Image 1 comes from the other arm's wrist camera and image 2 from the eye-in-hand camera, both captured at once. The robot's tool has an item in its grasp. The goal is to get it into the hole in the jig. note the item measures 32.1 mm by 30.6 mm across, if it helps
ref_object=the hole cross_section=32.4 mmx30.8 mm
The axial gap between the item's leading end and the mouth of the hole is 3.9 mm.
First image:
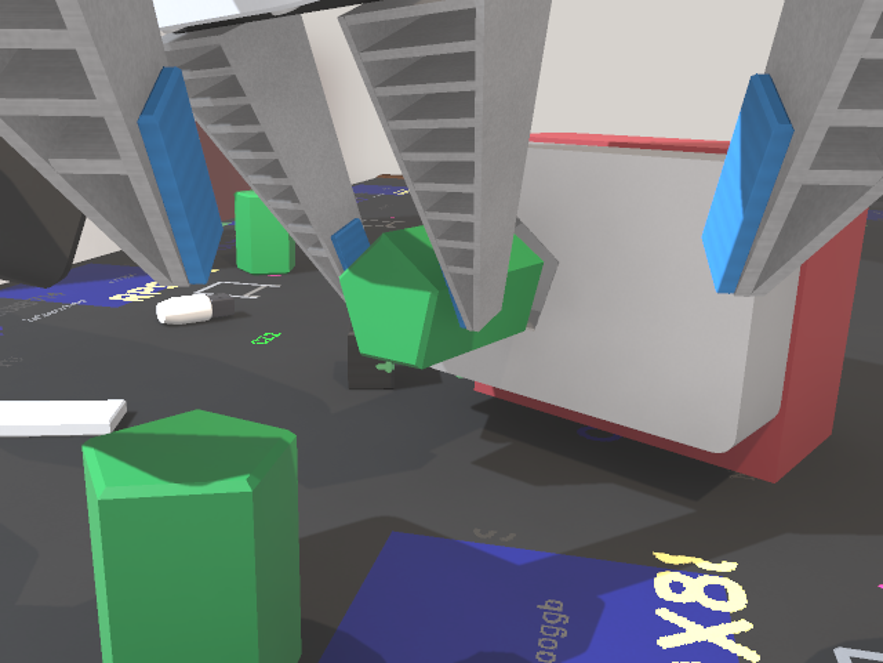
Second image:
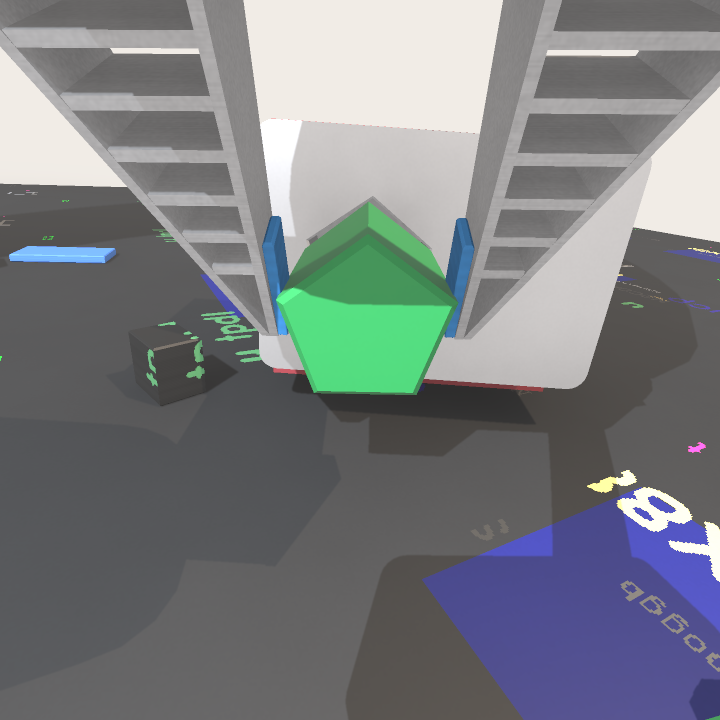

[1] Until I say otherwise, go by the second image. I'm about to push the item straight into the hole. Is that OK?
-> Not yet. Twist the item 3.3 degrees clockwise, as seen from its back end. Then guide it straight in.
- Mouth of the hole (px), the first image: (505, 273)
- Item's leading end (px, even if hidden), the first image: (496, 275)
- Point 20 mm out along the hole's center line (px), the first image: (458, 283)
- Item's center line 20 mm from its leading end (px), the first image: (448, 288)
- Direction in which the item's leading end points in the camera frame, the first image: [0.66, -0.22, 0.72]
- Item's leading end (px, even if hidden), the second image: (367, 268)
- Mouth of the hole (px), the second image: (367, 264)
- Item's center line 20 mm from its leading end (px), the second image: (366, 292)
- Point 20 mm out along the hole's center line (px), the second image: (367, 284)
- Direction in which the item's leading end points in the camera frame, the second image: [0.03, -0.44, 0.90]
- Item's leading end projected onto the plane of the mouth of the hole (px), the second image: (367, 265)
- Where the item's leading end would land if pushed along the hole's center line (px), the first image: (505, 273)
